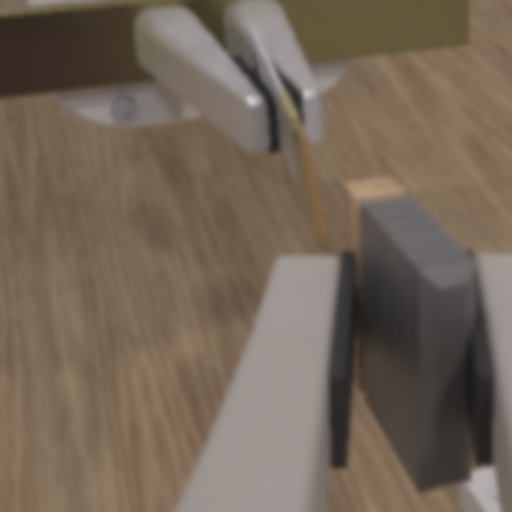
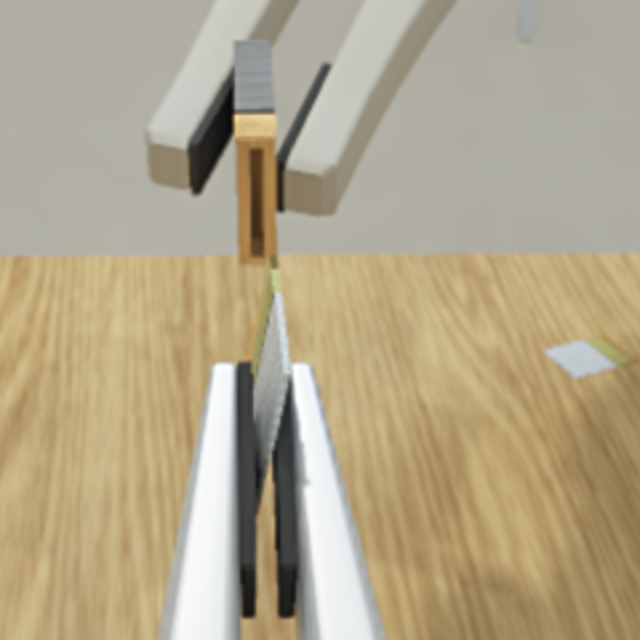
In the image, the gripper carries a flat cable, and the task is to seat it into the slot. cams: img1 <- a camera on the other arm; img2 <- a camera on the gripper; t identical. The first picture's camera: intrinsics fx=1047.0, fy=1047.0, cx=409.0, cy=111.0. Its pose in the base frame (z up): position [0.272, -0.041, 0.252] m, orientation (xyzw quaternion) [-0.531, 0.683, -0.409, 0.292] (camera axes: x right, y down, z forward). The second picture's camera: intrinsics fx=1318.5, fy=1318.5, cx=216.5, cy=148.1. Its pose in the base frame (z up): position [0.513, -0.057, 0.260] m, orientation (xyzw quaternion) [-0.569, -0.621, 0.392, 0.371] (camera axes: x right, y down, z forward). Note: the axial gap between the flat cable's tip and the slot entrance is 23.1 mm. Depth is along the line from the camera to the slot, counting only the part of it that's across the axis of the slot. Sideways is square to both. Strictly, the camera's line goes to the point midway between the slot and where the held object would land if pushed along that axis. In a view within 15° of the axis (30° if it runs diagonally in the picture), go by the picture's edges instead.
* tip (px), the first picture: [313, 189]
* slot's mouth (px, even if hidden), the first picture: [367, 274]
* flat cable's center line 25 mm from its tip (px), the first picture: [266, 85]
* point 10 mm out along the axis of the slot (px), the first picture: [340, 239]
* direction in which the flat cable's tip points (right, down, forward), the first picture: [0.34, 0.55, -0.76]
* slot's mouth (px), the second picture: [256, 204]
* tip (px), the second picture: [258, 323]
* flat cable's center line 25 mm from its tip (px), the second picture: [268, 440]
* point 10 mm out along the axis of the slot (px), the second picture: [258, 256]
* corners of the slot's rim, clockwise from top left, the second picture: [249, 149], [262, 149], [263, 256], [251, 257]
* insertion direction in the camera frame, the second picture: [0.00, -0.61, 0.79]
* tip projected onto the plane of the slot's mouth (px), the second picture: [254, 196]
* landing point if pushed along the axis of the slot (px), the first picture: [369, 261]
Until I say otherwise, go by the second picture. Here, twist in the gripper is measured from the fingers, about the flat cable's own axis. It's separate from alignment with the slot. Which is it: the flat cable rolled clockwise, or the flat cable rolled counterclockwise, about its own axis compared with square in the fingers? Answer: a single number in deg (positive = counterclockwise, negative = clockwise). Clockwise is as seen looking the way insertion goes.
-10
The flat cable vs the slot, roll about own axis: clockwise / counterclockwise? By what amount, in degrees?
clockwise, 12°
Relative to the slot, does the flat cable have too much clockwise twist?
Yes.
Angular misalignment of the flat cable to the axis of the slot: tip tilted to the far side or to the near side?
far side
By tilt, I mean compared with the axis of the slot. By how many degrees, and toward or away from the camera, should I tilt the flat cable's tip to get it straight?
18 degrees, toward the camera.
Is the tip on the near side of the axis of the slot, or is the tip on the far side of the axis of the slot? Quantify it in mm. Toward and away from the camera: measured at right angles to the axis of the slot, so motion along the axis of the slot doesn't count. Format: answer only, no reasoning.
near side, 1.4 mm
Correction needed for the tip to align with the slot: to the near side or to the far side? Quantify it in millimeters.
far side, 1.4 mm
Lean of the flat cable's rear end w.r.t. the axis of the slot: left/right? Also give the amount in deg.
right, 1°
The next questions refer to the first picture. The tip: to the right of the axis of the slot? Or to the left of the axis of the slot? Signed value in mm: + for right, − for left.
+1.0
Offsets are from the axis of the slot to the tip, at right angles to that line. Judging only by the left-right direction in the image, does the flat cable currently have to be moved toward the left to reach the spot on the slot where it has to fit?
Yes
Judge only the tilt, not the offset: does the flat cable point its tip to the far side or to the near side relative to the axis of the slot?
far side
